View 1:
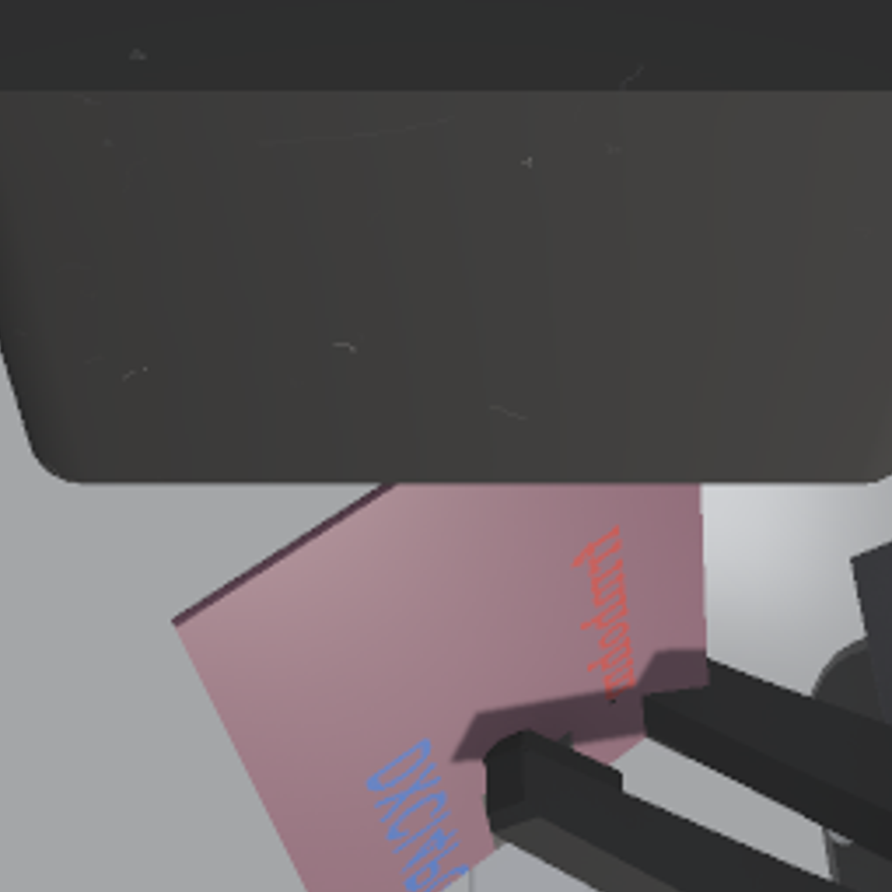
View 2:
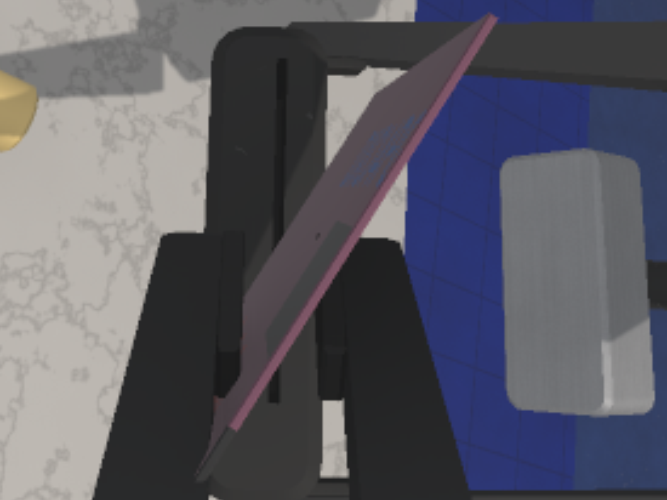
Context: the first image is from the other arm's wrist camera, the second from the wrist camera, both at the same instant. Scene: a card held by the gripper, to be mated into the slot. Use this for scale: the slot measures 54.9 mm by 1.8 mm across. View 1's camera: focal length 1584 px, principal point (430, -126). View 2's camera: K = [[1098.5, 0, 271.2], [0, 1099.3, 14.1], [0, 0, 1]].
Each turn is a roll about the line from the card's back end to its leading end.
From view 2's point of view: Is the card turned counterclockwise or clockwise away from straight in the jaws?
Clockwise

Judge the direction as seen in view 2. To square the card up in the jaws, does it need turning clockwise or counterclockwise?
Counterclockwise
